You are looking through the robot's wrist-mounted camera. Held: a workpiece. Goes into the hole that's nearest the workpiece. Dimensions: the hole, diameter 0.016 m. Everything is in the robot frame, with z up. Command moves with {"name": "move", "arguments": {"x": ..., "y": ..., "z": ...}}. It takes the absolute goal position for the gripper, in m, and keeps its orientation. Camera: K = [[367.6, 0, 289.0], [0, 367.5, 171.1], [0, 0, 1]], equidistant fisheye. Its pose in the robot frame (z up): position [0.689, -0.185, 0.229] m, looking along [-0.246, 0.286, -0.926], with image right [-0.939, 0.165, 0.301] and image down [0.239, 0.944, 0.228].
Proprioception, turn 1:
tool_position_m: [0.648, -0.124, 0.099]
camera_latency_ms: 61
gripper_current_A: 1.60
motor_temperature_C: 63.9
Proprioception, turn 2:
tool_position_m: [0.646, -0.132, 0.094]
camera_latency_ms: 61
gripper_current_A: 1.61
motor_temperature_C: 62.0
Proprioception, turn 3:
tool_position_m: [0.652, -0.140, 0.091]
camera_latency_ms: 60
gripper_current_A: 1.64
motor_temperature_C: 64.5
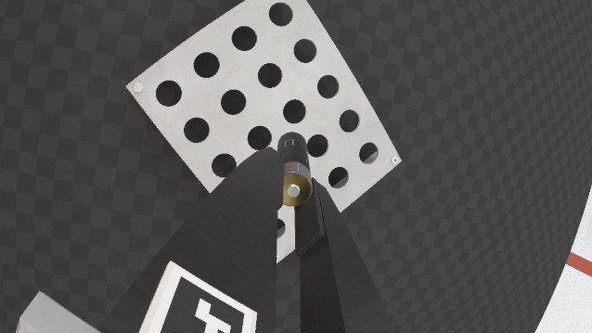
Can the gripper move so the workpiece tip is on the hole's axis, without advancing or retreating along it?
{"name": "move", "arguments": {"x": 0.656, "y": -0.136, "z": 0.091}}
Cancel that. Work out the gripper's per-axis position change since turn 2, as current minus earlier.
[0.006, -0.008, -0.003]
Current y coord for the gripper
-0.140
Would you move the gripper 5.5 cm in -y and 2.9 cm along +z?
{"name": "move", "arguments": {"x": 0.652, "y": -0.195, "z": 0.120}}
